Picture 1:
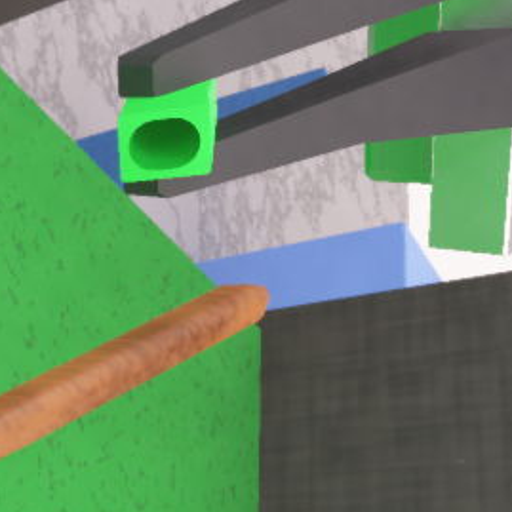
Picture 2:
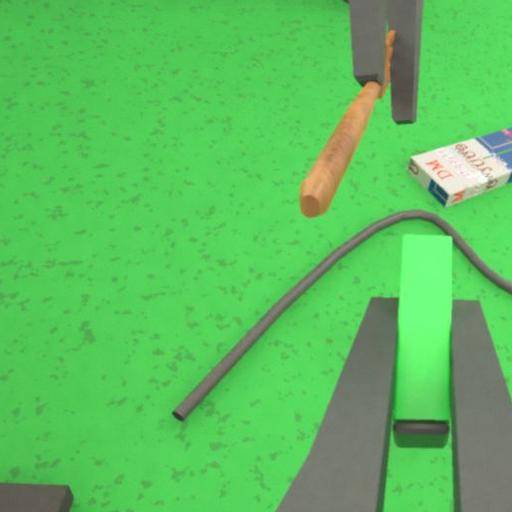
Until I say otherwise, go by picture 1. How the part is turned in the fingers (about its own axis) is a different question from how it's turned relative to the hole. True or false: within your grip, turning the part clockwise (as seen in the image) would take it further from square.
False
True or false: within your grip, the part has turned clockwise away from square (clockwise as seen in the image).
False
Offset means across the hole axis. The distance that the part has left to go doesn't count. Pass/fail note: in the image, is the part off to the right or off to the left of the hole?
Off to the right
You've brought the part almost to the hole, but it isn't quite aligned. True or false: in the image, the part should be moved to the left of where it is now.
True
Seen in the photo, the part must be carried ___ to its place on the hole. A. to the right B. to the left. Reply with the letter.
B
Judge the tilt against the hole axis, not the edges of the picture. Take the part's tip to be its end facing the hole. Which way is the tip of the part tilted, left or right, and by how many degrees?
Right, 30 degrees
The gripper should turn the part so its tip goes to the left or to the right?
So the tip goes to the left.
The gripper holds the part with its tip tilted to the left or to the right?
The tip is tilted to the right.
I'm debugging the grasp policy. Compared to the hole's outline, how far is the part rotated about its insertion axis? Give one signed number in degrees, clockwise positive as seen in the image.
-6°
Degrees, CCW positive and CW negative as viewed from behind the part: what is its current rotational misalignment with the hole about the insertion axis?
6°
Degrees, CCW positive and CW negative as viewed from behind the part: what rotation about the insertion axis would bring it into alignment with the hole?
-6°
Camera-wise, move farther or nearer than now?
Nearer
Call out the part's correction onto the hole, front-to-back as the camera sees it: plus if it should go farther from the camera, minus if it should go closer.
-21 mm
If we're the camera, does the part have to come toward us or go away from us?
toward us
